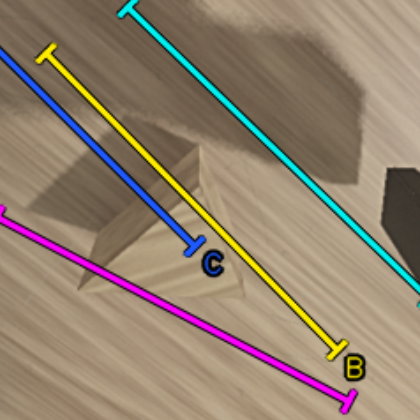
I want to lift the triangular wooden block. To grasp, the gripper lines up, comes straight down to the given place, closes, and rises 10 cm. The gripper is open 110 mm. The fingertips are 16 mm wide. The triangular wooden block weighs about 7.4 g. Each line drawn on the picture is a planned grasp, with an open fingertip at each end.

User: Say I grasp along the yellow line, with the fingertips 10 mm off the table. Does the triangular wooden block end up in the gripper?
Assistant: Yes
